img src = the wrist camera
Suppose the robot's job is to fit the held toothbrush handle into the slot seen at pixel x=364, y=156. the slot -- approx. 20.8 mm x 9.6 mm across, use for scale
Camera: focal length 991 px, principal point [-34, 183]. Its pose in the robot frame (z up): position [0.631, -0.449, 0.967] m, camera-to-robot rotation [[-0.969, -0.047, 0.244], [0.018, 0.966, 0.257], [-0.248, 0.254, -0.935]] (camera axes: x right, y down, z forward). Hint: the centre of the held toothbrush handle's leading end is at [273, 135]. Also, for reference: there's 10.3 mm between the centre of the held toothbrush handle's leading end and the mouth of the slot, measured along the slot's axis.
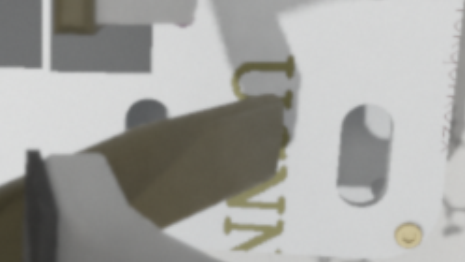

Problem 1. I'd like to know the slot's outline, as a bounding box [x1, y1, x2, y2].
[336, 104, 393, 207]
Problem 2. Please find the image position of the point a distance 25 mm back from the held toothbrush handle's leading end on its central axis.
[223, 152]
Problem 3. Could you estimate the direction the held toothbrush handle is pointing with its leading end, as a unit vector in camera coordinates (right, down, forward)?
[0.58, -0.16, 0.80]
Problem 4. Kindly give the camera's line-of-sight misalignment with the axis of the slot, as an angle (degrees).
15
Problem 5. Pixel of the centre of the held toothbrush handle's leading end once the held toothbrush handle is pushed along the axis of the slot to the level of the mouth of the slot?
[271, 124]
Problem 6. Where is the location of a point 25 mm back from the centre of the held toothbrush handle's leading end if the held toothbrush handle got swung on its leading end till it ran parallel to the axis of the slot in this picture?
[279, 167]
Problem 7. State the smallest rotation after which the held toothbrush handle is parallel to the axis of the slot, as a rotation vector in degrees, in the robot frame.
[-4, -21, 0]
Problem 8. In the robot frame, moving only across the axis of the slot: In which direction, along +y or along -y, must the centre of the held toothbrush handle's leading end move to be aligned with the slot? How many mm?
6 mm +y
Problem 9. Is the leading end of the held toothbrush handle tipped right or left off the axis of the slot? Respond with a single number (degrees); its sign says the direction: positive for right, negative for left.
21
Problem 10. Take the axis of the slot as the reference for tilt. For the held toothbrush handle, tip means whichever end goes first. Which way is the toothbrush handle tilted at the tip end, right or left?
Right
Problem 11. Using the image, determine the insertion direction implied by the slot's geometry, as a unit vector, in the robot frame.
[0.00, 0.00, -1.00]
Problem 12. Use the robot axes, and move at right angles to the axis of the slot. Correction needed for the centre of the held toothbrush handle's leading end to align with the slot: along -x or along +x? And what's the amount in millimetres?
18 mm -x
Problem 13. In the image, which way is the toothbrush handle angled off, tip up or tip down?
Tip down
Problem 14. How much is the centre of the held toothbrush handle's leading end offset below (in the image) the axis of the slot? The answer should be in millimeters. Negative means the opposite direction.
-5
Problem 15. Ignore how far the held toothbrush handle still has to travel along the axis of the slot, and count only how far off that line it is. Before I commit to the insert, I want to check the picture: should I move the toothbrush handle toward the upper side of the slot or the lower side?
Move it toward the lower side in the picture.
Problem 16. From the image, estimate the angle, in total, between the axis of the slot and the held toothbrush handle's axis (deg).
21
